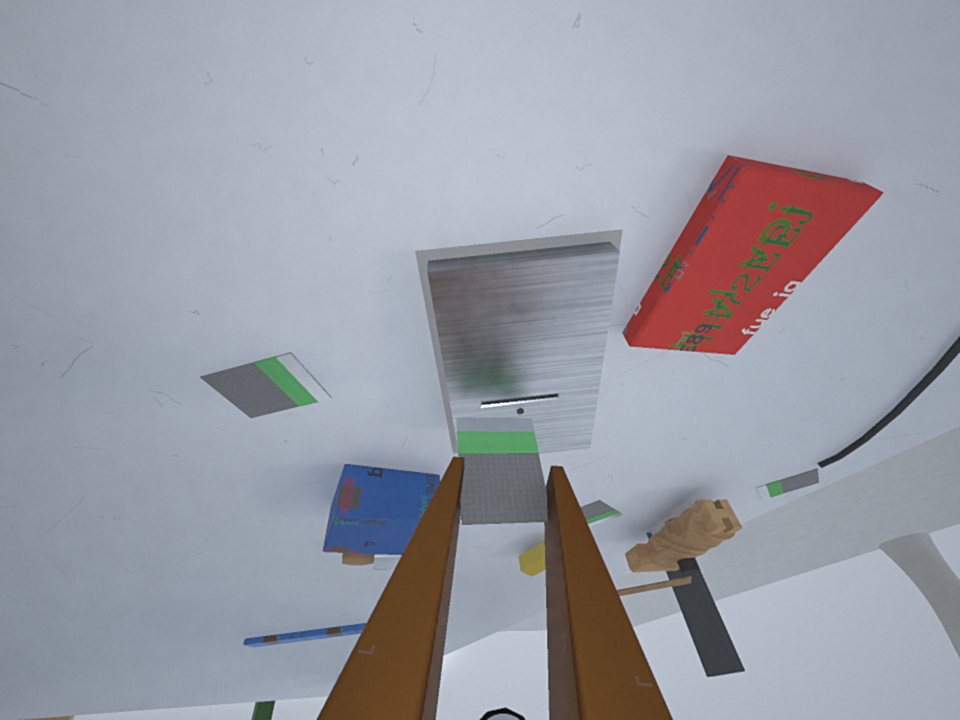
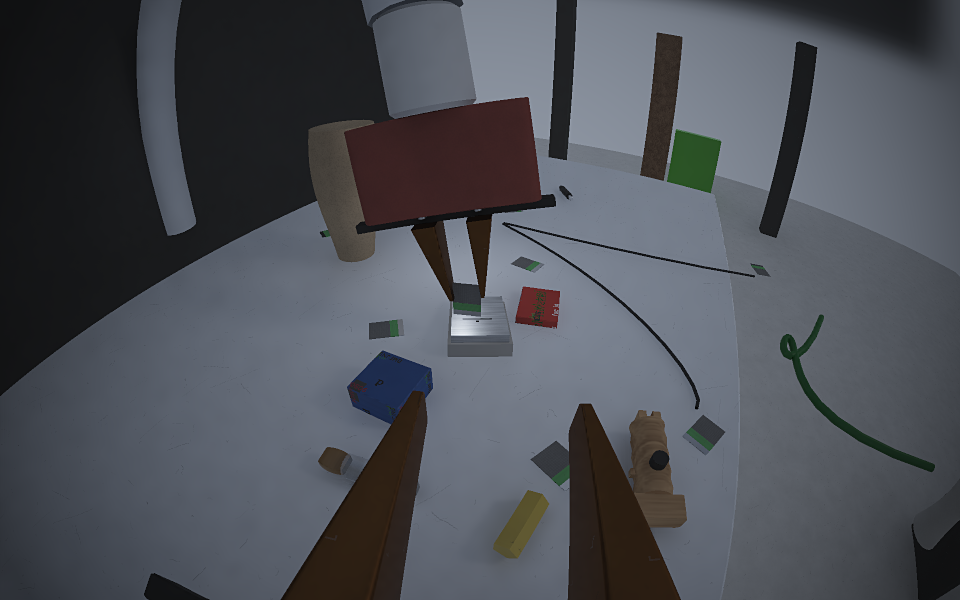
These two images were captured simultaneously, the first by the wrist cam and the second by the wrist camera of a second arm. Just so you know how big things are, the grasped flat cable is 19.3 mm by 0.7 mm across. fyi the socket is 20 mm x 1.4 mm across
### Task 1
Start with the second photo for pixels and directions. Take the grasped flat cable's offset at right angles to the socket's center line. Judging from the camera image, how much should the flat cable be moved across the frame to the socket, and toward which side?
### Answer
7.1 mm toward the right

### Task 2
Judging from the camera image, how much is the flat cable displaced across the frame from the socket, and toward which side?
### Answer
7.1 mm toward the left

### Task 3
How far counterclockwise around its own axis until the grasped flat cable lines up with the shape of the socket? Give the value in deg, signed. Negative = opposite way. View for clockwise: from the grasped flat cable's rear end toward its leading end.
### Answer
11

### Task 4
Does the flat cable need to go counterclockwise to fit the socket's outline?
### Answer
Yes

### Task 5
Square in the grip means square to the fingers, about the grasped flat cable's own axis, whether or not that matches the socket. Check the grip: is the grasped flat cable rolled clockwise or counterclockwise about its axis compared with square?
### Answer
Clockwise

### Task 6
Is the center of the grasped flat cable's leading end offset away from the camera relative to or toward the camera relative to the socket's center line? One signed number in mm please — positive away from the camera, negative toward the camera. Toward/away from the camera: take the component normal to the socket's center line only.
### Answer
-1.6

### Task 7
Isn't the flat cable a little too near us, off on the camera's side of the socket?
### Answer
Yes

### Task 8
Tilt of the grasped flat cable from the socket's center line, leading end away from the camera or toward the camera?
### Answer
Away

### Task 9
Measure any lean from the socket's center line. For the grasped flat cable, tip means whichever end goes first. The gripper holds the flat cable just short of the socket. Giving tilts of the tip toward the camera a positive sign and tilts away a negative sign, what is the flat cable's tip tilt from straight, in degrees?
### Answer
-10°
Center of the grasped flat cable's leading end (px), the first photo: (494, 418)
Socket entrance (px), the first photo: (520, 400)
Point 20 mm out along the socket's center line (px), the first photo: (534, 463)
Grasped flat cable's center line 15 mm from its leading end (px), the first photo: (501, 473)
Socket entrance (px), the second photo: (477, 318)
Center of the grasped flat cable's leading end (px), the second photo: (467, 315)
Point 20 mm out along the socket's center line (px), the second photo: (477, 293)
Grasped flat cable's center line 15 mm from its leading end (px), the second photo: (466, 297)
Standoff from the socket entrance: 3.9 mm
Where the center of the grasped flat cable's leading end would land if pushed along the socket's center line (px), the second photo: (467, 320)
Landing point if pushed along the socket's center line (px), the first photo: (492, 407)
